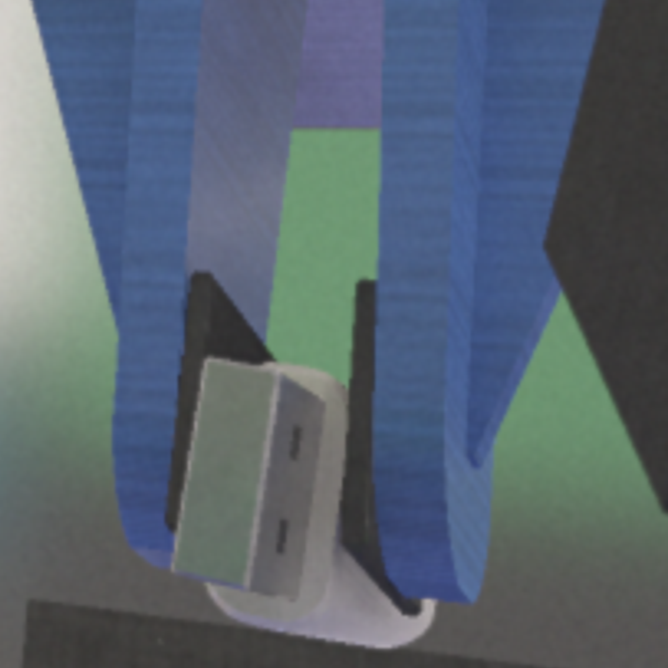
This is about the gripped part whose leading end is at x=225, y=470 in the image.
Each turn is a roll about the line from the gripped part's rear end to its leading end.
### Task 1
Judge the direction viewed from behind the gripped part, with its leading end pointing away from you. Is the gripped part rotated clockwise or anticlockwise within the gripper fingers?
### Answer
Anticlockwise

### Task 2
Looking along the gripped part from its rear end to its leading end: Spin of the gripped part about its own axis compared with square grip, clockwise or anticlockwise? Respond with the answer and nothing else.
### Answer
Anticlockwise
